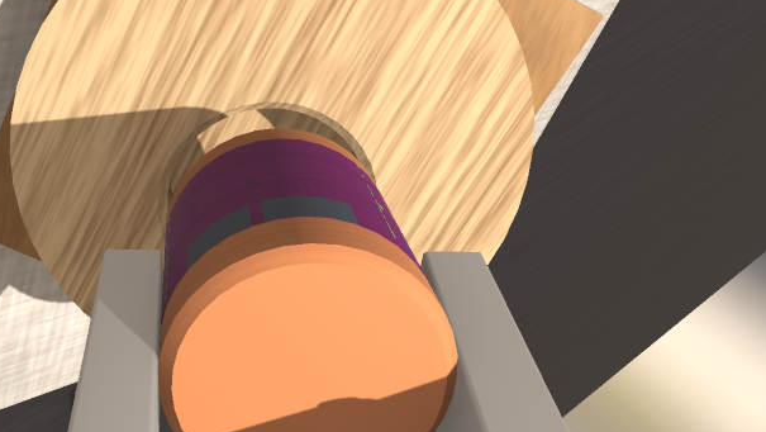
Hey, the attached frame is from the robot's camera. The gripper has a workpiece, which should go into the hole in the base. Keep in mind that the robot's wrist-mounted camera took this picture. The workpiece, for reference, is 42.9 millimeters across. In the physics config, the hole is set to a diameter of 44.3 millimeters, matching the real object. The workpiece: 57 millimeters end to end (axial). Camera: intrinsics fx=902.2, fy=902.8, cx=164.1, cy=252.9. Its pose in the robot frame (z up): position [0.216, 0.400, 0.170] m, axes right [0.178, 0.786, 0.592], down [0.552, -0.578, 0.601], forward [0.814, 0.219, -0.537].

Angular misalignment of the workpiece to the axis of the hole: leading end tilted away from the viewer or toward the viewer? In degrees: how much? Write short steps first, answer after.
Leading end at [273, 229]
50 mm back along its center line: [303, 362]
If it were straight, that would be at [300, 374]
The difference has a component of 11.7 px toward the viewer
At about 5.55 px/mm, that's 11.7 / 5.55 = 2.1 mm
Its back end leans asin(2.1 / 50) = 2° that way, so its leading end points away from the viewer
So: Away, 2°

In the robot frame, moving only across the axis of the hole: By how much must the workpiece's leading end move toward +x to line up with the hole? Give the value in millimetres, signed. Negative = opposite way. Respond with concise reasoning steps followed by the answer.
Move to the right ≈ -0.6 mm, along [-0.02, 0.84, 0.54]
Move away from the viewer ≈ 4.4 mm, along [0.88, -0.24, 0.41]
x: -0.6 × -0.02 + 4.4 × 0.88 = 3.9 mm
So: +3.9

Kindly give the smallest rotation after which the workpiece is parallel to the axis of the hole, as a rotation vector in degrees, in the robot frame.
[1, 2, 2]

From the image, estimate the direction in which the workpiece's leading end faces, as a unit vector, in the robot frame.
[0.51, 0.46, -0.73]

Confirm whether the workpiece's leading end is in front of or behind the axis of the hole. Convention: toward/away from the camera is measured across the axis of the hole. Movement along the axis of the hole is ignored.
In front

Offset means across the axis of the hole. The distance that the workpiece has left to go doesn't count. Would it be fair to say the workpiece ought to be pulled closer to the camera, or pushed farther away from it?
pushed

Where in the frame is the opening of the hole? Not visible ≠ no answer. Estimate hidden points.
[267, 207]

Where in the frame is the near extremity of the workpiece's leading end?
[257, 137]

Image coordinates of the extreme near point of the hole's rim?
[250, 113]

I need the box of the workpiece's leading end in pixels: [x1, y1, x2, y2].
[176, 136, 371, 314]

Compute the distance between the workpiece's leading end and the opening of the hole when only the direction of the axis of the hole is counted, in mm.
20.4 mm

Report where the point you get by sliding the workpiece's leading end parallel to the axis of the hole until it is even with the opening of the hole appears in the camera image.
[266, 188]
